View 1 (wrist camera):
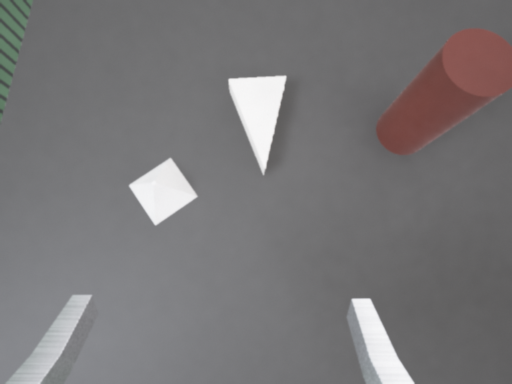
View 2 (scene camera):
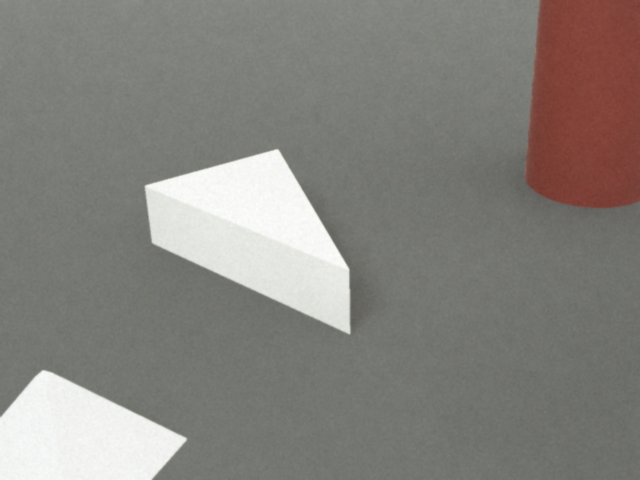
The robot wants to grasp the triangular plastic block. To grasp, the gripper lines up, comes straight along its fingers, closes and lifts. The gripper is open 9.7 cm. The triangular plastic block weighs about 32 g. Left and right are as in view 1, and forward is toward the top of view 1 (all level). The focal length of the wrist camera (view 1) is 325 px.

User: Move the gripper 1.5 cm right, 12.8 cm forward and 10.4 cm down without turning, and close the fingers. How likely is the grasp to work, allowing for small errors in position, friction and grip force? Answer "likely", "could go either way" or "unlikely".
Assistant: could go either way

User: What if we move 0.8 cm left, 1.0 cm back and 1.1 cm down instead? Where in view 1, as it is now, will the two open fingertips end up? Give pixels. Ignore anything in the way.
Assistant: [84, 327] and [322, 330]

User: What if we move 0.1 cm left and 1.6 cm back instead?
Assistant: [87, 350] and [348, 353]

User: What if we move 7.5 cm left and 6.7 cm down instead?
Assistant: [17, 290] and [186, 293]

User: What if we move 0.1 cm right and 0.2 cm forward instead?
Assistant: [97, 300] and [350, 303]
